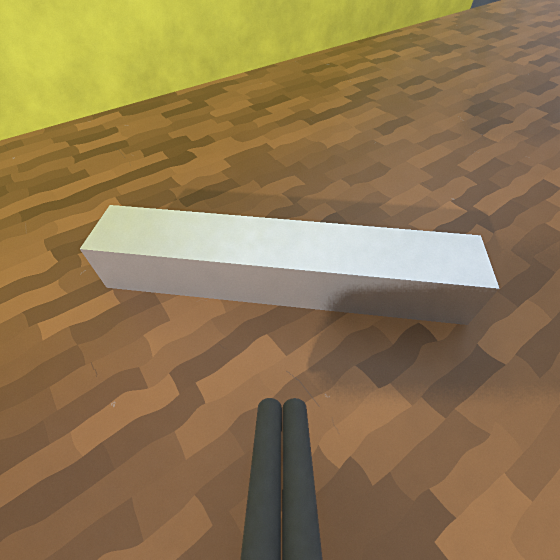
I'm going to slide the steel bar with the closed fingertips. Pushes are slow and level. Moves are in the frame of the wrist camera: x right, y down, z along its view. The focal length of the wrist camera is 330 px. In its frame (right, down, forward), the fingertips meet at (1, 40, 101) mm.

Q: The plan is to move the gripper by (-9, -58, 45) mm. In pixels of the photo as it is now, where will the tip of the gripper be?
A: (261, 239)

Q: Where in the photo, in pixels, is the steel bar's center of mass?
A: (282, 263)

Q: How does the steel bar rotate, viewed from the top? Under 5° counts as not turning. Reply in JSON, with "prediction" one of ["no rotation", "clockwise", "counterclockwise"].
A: {"prediction": "clockwise"}

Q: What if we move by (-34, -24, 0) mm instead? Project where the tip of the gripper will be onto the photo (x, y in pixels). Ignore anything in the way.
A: (170, 330)

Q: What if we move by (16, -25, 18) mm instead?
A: (325, 321)

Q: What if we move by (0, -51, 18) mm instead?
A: (281, 248)

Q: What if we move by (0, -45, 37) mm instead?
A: (281, 267)

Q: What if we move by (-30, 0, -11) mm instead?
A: (171, 426)

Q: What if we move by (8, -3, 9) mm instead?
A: (305, 391)

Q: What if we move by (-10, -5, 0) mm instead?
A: (249, 393)
